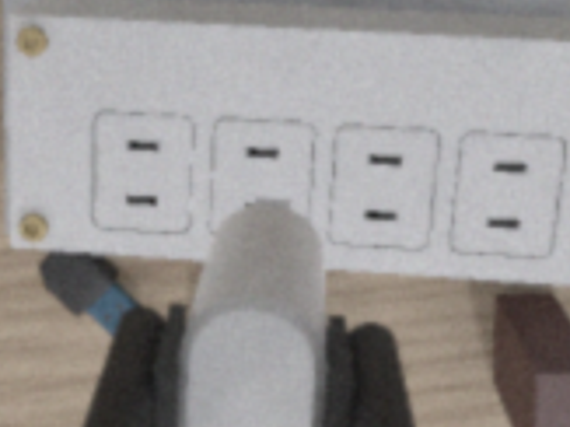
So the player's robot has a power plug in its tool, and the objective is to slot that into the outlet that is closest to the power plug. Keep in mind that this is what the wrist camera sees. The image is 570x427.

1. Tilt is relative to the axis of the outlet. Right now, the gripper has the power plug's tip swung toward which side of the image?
Right
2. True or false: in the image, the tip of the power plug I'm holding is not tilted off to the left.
True
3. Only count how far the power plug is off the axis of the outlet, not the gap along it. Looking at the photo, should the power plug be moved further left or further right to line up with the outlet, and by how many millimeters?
Further left, 2.4 mm
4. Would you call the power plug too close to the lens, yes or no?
Yes
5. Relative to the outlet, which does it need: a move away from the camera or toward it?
away
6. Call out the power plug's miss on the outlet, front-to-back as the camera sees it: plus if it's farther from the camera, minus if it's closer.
-2.8 mm
